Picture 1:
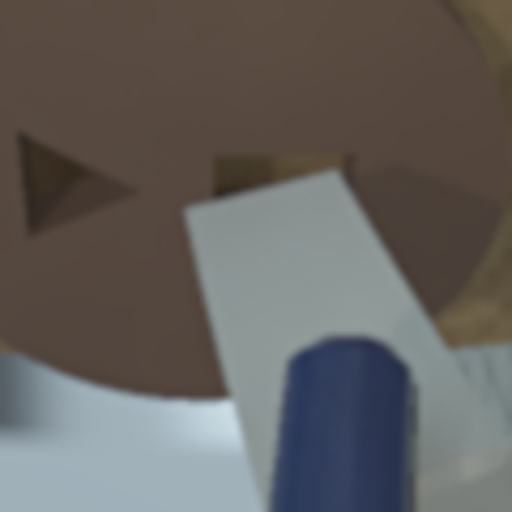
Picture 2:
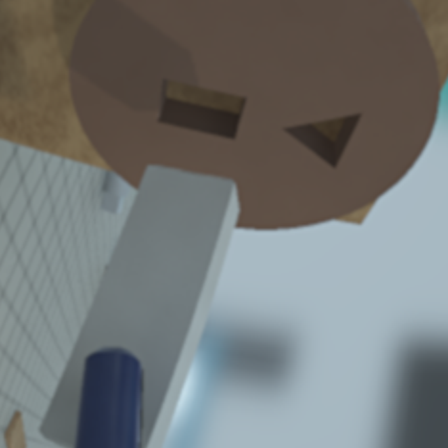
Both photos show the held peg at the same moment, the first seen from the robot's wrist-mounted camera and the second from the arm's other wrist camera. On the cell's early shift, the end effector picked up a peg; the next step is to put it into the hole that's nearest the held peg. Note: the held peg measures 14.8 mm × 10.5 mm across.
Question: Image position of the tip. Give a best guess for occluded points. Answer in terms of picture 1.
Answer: (273, 232)
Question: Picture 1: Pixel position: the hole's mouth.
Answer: (283, 193)
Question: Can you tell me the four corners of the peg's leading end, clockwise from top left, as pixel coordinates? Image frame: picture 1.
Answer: (196, 211), (327, 177), (347, 251), (220, 285)
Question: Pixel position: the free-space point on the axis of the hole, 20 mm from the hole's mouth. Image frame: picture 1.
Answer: (304, 319)
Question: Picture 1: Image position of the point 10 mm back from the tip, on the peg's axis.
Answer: (292, 279)
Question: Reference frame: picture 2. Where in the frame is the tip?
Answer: (196, 184)
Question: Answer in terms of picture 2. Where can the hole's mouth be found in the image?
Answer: (200, 110)
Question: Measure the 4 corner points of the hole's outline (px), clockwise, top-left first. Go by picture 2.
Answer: (163, 78), (246, 97), (234, 139), (157, 121)
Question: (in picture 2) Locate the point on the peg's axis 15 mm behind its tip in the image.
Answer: (168, 264)
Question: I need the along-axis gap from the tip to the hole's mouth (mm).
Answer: 13
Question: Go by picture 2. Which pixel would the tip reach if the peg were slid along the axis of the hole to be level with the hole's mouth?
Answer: (208, 133)
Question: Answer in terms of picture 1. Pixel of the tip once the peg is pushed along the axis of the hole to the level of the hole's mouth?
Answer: (262, 156)
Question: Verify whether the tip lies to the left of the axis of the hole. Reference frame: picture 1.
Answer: Yes
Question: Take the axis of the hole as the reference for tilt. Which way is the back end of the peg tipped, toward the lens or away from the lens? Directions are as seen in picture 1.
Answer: Toward the lens
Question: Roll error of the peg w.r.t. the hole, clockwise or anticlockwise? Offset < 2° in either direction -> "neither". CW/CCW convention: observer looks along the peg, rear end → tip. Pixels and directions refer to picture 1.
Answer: Anticlockwise
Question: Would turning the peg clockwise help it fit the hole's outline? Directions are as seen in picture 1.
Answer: Yes.
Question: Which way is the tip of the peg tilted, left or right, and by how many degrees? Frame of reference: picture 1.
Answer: Left, 6 degrees
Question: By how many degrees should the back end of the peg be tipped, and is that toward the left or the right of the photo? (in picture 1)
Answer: 6°, toward the left.
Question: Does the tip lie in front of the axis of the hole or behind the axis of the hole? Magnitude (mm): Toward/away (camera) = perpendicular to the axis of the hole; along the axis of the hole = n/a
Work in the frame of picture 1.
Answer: 5 mm in front
